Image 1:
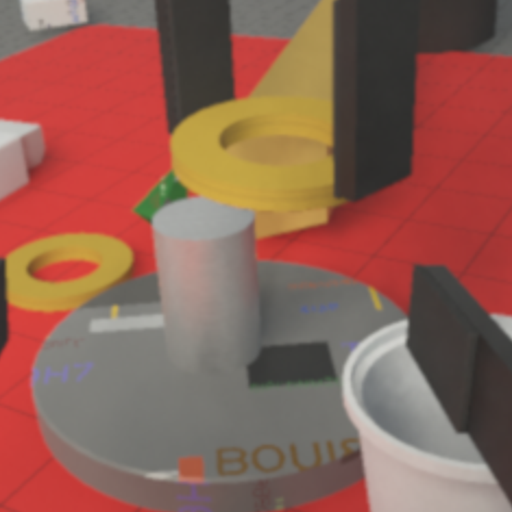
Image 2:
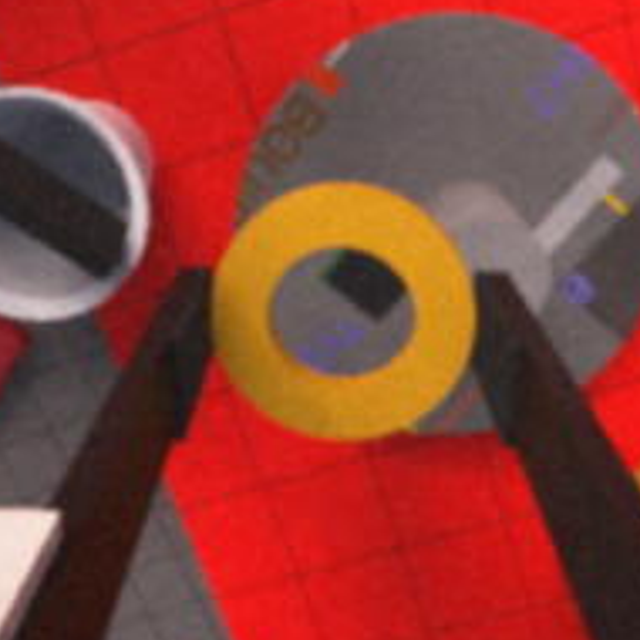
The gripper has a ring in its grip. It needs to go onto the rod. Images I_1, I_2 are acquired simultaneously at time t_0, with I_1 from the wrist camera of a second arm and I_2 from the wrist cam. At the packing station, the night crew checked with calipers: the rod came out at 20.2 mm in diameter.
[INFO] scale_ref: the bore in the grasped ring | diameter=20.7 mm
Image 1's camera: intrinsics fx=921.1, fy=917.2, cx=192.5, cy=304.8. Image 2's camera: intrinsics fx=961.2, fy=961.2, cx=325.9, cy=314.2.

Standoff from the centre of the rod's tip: 18.2 mm
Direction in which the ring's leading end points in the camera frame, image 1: [0.04, 0.82, 0.57]
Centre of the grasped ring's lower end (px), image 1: (280, 160)
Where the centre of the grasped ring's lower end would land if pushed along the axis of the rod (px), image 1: (283, 255)
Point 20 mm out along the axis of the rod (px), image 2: (509, 321)
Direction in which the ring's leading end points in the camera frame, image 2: [0.09, -0.31, 0.95]
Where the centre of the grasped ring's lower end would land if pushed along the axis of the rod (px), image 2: (342, 274)
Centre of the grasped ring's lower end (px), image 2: (343, 310)
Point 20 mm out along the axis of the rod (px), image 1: (195, 120)
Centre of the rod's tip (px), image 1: (203, 217)
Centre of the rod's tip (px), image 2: (488, 280)
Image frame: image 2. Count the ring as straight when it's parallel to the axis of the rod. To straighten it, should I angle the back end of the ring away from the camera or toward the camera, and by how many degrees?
Away from the camera, 2.2 degrees
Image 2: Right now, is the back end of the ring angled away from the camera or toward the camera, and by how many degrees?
Toward the camera, 2.2 degrees
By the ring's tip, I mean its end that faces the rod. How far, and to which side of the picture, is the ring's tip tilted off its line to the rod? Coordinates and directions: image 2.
4.4° to the right
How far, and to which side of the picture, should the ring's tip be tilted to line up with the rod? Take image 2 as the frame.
4.4° to the left
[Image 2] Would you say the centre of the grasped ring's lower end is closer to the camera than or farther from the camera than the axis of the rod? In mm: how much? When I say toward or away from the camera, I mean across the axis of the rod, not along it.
Closer, 7.7 mm
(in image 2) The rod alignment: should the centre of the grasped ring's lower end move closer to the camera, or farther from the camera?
Farther
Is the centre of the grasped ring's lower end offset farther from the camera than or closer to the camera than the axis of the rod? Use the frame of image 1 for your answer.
Closer
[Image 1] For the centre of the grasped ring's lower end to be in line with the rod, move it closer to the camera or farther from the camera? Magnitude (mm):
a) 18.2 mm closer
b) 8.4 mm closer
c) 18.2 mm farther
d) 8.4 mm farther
c
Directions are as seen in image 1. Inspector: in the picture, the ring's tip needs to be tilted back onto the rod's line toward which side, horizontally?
Right
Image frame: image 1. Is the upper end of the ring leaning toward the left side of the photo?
No
